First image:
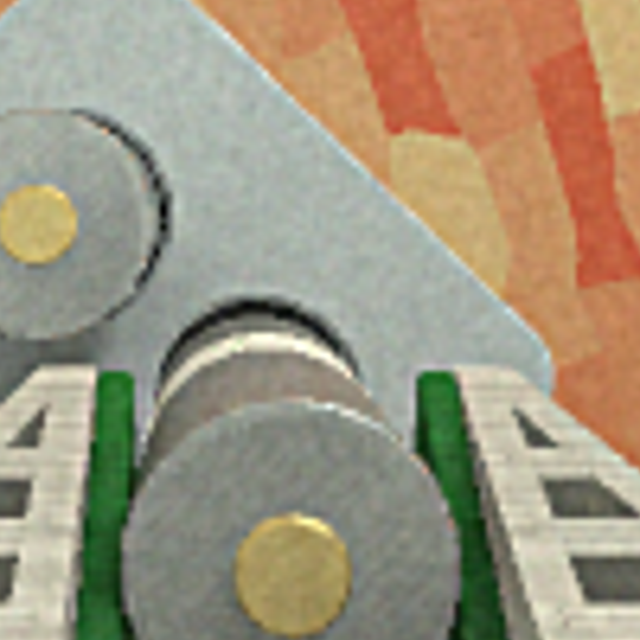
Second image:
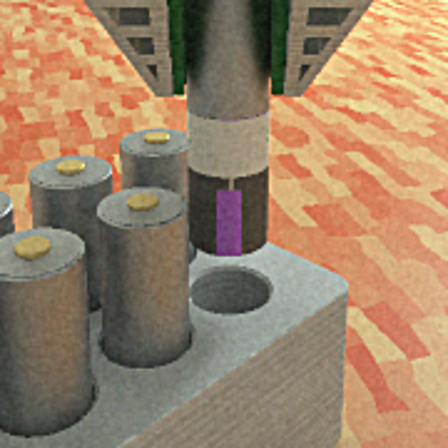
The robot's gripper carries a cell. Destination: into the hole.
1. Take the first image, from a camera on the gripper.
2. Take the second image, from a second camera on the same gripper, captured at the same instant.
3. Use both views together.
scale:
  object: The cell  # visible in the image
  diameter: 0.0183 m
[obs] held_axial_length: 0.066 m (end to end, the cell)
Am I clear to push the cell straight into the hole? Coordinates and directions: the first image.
Yes. It's lined up and straight, so slide it straight in.
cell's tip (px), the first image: (256, 421)
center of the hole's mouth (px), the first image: (255, 403)
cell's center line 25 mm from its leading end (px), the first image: (266, 463)
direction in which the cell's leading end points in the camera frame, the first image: [0.00, 0.06, 1.00]
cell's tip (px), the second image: (228, 237)
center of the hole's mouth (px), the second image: (229, 288)
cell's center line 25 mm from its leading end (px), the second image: (228, 135)
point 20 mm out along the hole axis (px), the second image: (229, 210)
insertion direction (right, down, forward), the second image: [0.00, 0.97, 0.25]
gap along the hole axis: 13.2 mm
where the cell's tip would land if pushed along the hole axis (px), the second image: (228, 288)
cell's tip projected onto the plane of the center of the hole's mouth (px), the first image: (252, 404)

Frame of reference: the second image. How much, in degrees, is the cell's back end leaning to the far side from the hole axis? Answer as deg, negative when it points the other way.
0
